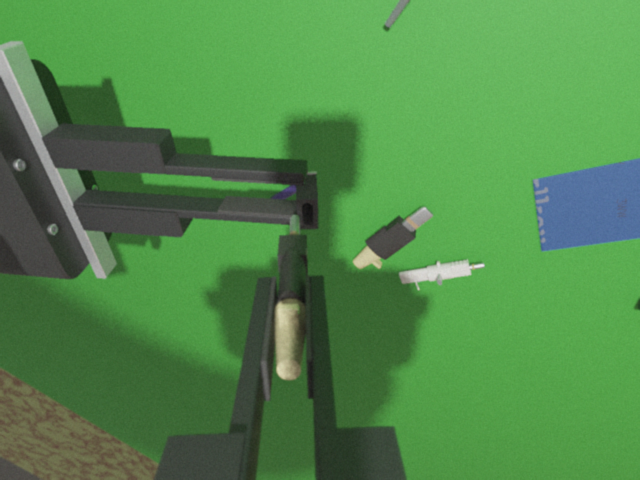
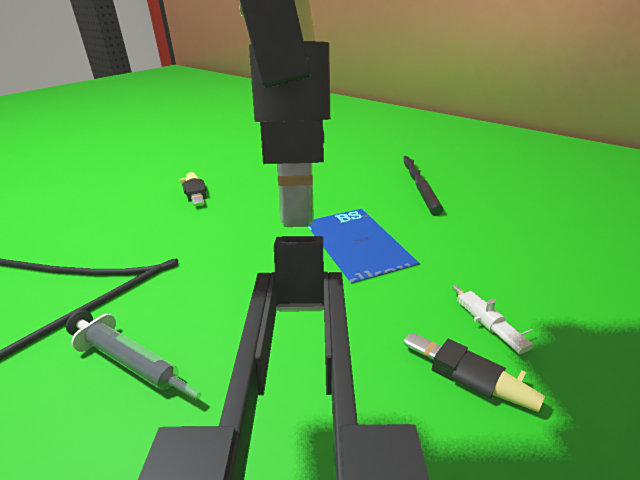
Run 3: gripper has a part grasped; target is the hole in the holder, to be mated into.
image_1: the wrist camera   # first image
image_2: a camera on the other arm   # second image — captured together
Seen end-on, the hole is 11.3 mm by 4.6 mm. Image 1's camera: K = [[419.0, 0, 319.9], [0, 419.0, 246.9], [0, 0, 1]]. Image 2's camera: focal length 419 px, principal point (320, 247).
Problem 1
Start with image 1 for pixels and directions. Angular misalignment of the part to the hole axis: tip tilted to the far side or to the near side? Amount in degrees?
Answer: 1.1° to the far side

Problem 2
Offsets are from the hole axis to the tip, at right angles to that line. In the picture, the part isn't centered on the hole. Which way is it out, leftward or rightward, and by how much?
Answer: Leftward, 5.1 mm

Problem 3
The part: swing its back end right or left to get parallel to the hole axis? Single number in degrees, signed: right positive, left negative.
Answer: 1.1

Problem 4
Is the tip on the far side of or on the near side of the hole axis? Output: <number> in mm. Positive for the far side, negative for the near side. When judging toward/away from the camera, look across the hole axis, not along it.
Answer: -0.1

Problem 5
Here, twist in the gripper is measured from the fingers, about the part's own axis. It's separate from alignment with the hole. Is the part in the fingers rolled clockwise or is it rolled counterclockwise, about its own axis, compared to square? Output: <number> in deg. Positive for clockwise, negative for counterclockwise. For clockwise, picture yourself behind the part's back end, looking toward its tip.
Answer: 0.0

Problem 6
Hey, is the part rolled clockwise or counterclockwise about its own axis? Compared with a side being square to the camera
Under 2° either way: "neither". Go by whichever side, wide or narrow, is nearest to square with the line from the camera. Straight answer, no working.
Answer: counterclockwise
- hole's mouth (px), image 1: (307, 215)
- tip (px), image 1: (295, 223)
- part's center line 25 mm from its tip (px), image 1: (293, 262)
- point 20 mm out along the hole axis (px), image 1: (308, 244)
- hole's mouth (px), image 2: (299, 239)
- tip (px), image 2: (297, 225)
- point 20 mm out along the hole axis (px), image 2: (297, 177)
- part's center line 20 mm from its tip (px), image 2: (294, 159)
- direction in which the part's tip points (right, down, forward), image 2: [0.03, 0.95, 0.31]
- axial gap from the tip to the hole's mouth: 5.8 mm
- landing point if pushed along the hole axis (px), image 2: (297, 243)
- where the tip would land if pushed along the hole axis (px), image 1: (295, 215)

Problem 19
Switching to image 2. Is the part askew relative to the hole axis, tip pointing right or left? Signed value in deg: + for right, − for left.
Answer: 1.2
